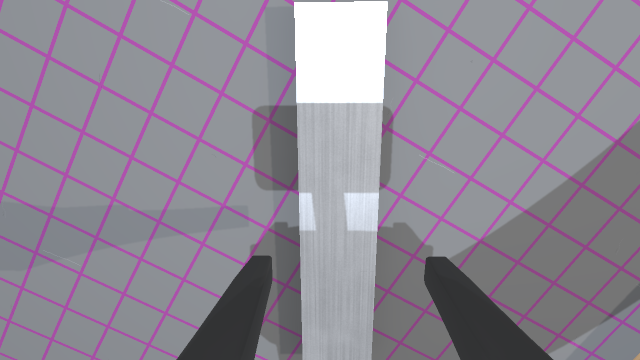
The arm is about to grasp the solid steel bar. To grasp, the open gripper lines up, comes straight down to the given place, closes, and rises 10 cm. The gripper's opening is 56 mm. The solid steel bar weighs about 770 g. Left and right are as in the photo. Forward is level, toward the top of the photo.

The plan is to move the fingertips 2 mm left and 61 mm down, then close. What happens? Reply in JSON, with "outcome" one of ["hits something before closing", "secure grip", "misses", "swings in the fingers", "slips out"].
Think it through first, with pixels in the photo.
Open fingertips: [283, 206] and [389, 207]
Their height above the table: 6 mm
Way in: clear.
The fingers overlap it by 6 mm from their tips.
Width at the pads: 40 mm
Once gripped, the pads press on it head-on.
Weight: about 770 g
Center of mass: [338, 207], 1 mm horizontally from the middle of where it's gripped
The pads can hold that.
Answer: {"outcome": "secure grip"}
